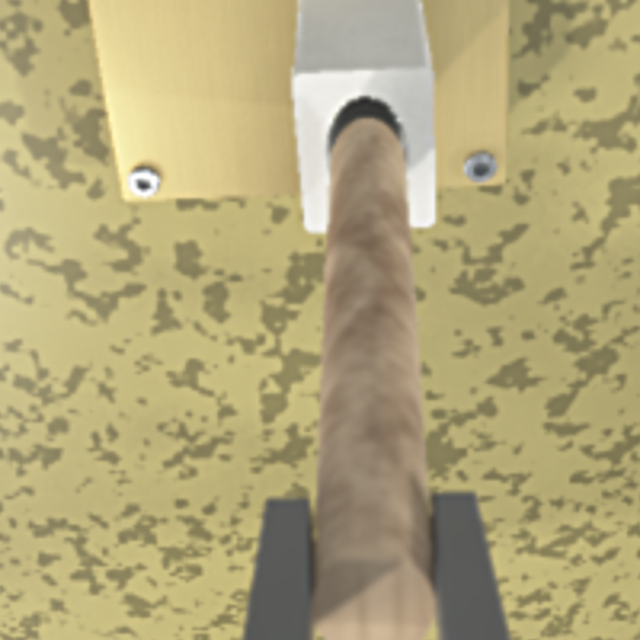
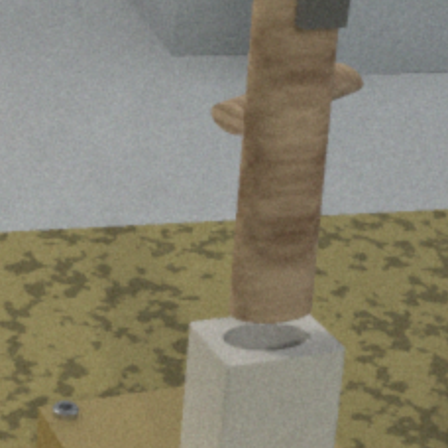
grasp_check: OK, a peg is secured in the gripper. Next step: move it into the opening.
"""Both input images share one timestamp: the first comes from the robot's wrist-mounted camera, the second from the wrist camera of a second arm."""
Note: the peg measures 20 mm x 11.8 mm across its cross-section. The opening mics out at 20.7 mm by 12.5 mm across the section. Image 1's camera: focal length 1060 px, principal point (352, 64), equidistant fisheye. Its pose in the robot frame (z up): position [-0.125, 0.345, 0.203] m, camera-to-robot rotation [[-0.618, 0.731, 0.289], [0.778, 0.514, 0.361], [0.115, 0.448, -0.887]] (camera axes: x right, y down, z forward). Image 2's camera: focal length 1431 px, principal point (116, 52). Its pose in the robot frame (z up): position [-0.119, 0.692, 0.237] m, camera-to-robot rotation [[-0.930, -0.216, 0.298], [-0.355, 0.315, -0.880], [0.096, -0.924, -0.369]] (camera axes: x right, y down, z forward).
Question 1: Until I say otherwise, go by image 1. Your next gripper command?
It's lined up and straight, so push it straight in.
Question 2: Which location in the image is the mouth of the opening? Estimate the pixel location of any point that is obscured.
(366, 154)
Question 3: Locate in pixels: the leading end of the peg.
(368, 174)
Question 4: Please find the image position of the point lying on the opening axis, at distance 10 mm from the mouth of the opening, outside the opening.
(368, 189)
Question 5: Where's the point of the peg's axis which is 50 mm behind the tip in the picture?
(371, 411)
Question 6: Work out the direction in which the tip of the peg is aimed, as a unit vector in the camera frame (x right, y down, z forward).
[0.01, -0.46, 0.89]
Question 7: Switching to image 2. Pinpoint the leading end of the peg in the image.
(270, 311)
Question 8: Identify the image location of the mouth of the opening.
(266, 336)
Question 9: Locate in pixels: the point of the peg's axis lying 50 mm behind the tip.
(288, 98)
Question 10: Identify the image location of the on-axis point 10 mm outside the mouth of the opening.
(270, 295)
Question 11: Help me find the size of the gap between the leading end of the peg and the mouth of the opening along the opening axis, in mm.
6.2 mm
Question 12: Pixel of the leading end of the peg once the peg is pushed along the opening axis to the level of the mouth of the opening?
(267, 336)
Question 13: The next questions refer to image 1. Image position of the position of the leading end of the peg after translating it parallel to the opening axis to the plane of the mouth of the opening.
(367, 153)
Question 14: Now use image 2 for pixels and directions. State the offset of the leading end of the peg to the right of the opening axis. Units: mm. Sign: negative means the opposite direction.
+0.2
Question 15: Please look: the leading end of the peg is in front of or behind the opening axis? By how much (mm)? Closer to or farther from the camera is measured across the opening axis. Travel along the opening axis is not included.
0.0 mm
